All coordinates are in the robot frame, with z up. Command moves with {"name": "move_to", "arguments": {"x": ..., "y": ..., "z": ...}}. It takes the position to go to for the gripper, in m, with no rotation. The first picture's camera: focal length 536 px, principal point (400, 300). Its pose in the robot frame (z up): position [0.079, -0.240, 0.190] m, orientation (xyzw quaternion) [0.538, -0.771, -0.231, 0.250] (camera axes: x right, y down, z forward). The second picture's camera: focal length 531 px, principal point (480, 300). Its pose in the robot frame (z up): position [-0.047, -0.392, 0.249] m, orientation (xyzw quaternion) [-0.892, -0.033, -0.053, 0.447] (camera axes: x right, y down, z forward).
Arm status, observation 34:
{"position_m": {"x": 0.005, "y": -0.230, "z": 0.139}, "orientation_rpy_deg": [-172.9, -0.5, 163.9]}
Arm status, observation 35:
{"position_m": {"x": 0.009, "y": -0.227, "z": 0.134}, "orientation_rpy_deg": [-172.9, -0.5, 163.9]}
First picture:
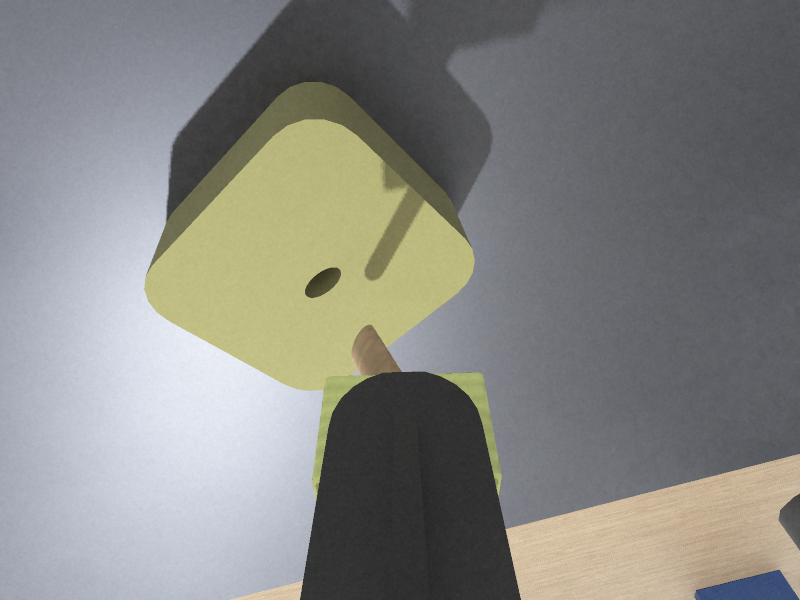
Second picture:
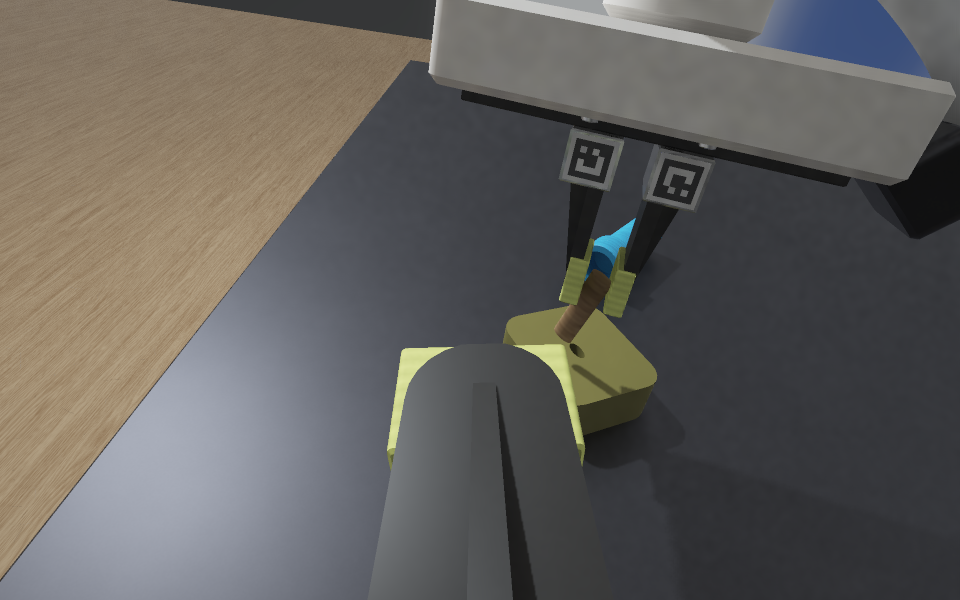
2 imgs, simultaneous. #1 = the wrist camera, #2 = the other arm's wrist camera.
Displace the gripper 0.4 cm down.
{"name": "move_to", "arguments": {"x": 0.009, "y": -0.227, "z": 0.130}}
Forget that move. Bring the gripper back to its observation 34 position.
{"name": "move_to", "arguments": {"x": 0.005, "y": -0.230, "z": 0.139}}
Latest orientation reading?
[-172.9, -0.5, 163.9]
